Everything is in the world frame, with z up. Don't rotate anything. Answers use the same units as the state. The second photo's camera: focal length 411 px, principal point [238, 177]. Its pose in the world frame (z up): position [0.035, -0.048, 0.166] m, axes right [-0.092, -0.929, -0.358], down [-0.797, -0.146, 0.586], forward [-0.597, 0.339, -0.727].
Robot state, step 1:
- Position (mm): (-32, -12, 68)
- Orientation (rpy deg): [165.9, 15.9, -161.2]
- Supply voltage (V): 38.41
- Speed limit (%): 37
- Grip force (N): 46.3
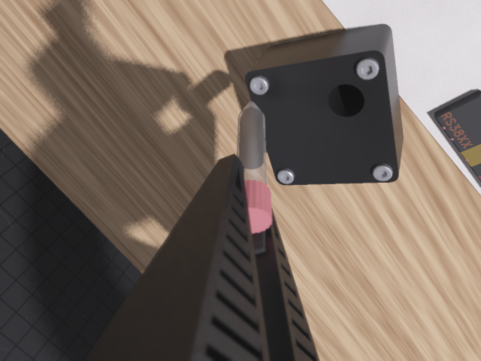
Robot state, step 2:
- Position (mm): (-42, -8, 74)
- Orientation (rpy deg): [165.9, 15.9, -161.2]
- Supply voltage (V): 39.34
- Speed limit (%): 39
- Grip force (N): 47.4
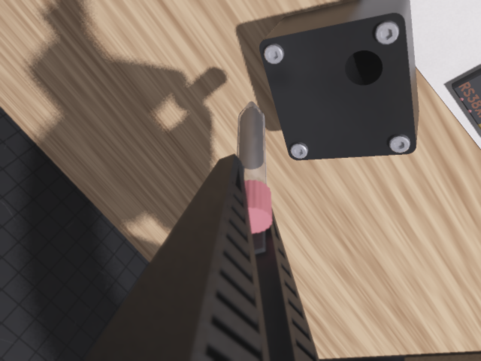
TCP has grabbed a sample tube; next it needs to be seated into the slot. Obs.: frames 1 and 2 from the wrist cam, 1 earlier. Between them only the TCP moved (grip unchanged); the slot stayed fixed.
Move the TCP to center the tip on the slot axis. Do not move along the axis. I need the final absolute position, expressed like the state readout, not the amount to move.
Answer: (-30, -46, 74)

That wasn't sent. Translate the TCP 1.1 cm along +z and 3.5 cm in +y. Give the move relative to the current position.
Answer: (0, 35, 11)

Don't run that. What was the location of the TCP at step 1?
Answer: (-32, -12, 68)
